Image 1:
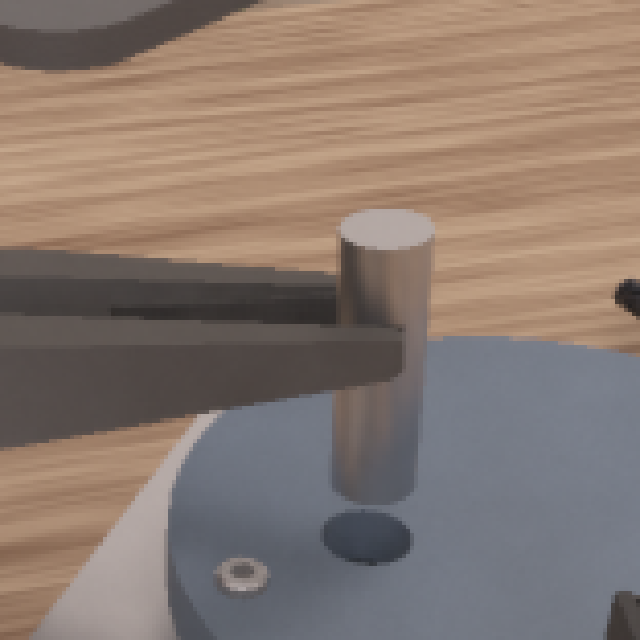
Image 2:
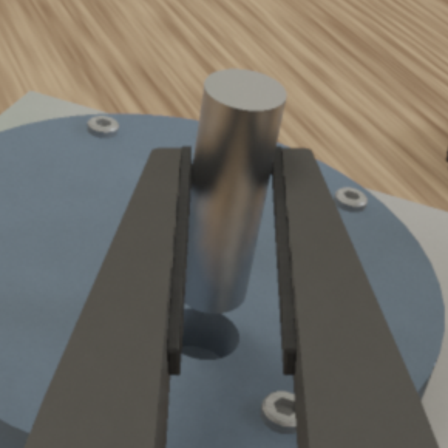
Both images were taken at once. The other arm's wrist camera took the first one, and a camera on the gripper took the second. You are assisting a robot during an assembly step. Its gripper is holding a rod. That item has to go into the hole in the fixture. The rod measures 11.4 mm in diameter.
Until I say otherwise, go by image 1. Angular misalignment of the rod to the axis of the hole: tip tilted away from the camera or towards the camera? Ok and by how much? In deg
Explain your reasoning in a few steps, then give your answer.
If it were straight, the rod would be seen about 55° from end-on
It's seen about 56° from end-on
Its top leans 56 - 55 = 1° away from the camera, so its tip points towards the camera
Answer: towards, 1°
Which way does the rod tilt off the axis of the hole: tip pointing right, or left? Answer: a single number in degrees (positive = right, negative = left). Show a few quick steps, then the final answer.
Tip at (373, 481)
30 mm back along its center line: (384, 276)
If it were straight, that would be at (397, 280)
The difference has a component of 13.2 px left
At about 8.28 px/mm, that's 13.2 / 8.28 = 1.6 mm
Its top leans asin(1.6 / 30) = 3° that way, so its tip points right
Answer: 3
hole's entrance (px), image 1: (367, 536)
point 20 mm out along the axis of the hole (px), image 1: (381, 414)
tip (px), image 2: (210, 288)
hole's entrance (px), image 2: (202, 332)
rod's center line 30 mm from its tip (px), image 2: (238, 128)
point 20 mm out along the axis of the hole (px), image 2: (222, 234)
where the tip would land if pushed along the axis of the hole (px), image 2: (201, 333)
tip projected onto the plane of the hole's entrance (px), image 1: (366, 536)
